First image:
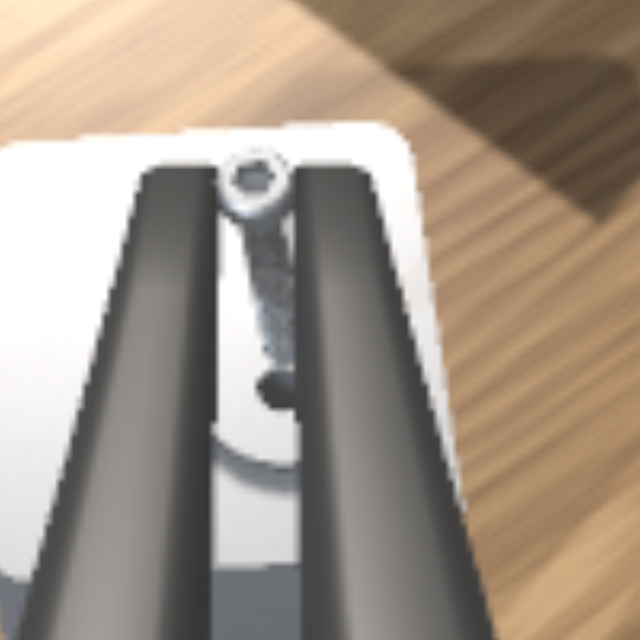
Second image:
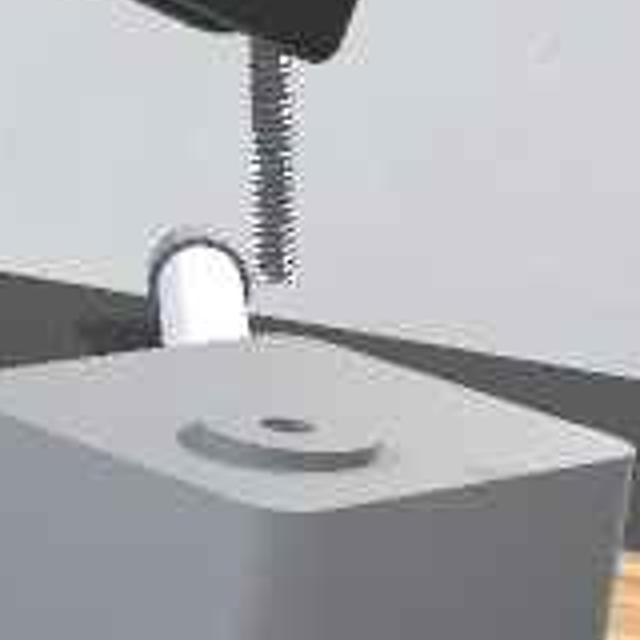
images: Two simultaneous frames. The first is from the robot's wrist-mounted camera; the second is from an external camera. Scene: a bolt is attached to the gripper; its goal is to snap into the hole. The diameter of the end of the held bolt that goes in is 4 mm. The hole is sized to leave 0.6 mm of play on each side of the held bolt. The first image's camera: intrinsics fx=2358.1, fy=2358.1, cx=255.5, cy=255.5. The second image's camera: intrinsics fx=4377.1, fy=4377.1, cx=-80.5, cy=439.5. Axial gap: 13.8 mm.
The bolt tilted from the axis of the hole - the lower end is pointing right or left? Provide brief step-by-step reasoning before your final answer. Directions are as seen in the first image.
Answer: Lower end at (284, 348)
30 mm back along its center line: (254, 184)
If it were straight, that would be at (288, 149)
The difference has a component of 32.5 px left
At about 12.43 px/mm, that's 32.5 / 12.43 = 2.6 mm
Its back end leans asin(2.6 / 30) = 5° that way, so its lower end points right
=> right
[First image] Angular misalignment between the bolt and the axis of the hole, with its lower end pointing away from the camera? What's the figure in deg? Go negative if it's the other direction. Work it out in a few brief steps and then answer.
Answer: If it were straight, the bolt would be seen about 32° from end-on
It's seen about 26° from end-on
Its back end leans 32 - 26 = 6° towards the camera, so its lower end points away from the camera
=> 6
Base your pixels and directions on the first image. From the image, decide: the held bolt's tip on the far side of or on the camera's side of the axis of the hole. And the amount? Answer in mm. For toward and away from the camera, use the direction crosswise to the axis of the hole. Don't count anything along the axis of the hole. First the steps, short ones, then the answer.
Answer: The first image: lower end at (284, 348), hole at (282, 388)
The second image: lower end at (274, 278), hole at (288, 425)
Let g be the gap along the axis, d the offset away from the first image's camera, and s the offset to the right in the first image
s ≈ 0.1 mm
In the first image it looks 3.7 mm out along the axis: 0.52 g + 0.85 d = 3.7
In the second image it looks 12.6 mm out along the axis: 0.97 g + 0.17 d - 0.18 s = 12.6
Solving: g = 13.7 mm, d = -4.0 mm
=> 4.0 mm to the camera's side
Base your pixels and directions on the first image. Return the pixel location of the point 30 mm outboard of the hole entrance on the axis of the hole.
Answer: (286, 208)
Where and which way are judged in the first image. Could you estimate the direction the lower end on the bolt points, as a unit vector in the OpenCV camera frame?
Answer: [0.09, 0.47, 0.88]
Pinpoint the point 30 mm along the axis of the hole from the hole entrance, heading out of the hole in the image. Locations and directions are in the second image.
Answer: (331, 95)
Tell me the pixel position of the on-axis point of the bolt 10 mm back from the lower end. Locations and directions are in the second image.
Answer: (272, 166)
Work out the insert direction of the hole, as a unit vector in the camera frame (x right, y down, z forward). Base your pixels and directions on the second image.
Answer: [-0.10, 0.96, 0.26]
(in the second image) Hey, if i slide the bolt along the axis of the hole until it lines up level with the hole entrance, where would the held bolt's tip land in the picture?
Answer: (255, 429)
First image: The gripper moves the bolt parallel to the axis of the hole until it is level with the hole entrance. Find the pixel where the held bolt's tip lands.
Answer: (283, 424)
